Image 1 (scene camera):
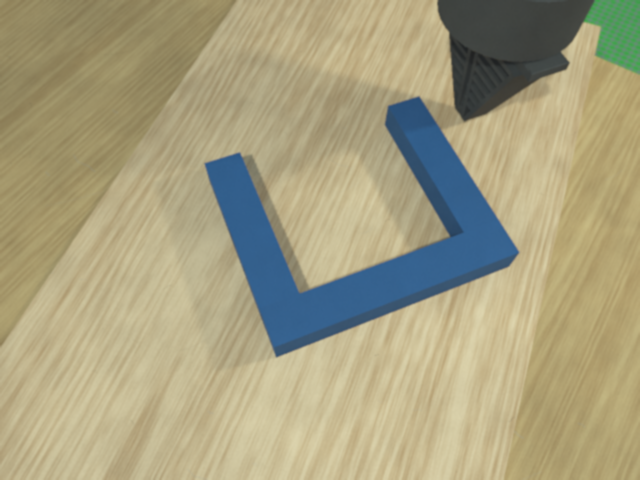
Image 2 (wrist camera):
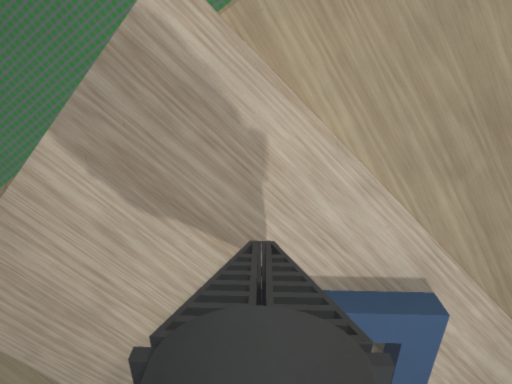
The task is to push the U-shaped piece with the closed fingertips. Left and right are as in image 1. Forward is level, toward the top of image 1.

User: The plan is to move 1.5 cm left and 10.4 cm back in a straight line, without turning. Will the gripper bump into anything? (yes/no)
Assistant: yes
